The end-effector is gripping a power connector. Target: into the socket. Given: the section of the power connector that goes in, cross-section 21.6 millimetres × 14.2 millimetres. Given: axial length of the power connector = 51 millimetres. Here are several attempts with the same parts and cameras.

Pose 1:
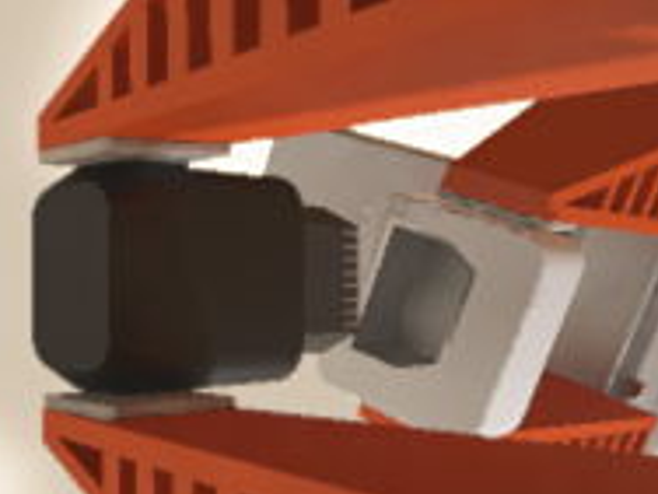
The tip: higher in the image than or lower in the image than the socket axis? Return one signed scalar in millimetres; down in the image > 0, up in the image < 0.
-4.1
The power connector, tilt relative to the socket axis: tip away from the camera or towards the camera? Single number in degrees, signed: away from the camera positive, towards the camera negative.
-3
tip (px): (316, 280)

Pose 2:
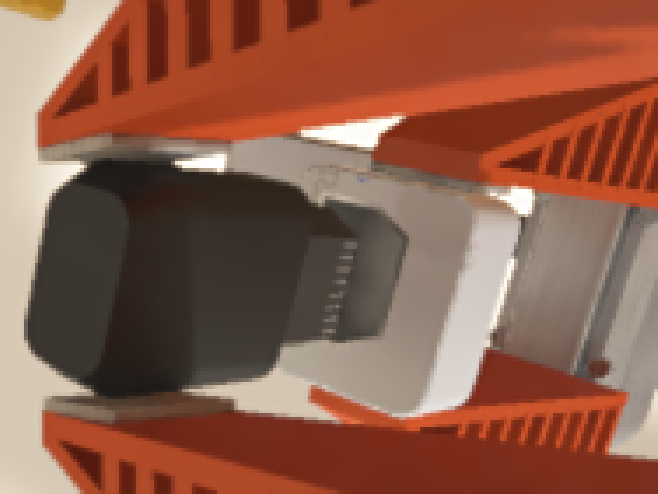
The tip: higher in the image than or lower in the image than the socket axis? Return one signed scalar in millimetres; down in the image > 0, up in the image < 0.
-0.1
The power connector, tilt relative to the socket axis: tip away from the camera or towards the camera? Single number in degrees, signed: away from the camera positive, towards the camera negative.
0
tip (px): (304, 275)
